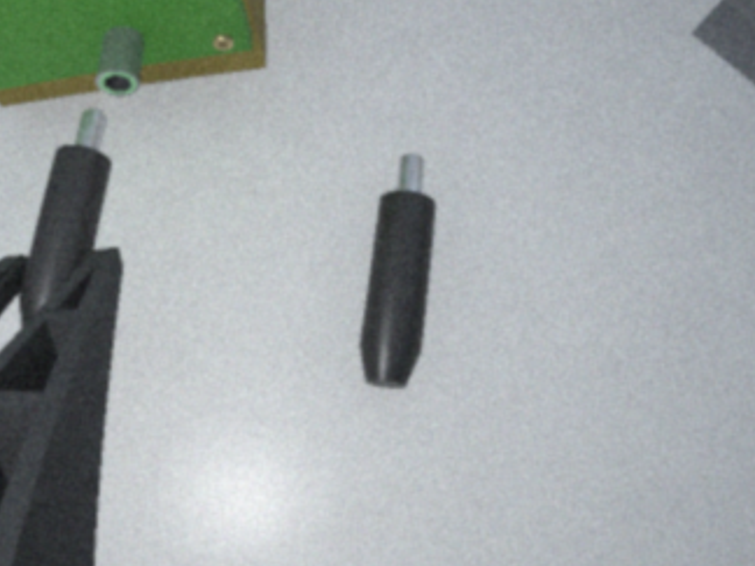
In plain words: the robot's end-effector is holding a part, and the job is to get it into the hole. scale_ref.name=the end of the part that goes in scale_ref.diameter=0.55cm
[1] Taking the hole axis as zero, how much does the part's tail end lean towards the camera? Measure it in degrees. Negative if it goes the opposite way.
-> -3
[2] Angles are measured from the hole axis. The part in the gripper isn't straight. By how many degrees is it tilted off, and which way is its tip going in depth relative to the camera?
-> 3°, tip toward the camera
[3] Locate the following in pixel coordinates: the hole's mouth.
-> (117, 83)
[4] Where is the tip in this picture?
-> (95, 113)
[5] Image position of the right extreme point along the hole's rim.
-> (132, 85)
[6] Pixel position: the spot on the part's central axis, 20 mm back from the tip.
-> (73, 200)
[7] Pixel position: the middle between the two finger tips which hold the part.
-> (62, 261)
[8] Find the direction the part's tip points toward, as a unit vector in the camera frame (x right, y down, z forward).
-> [0.07, -0.89, 0.46]
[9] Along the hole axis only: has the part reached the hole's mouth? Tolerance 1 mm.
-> No
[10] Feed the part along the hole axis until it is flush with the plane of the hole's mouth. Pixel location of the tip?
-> (100, 84)
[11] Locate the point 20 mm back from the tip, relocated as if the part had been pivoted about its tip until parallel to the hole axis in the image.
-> (84, 199)
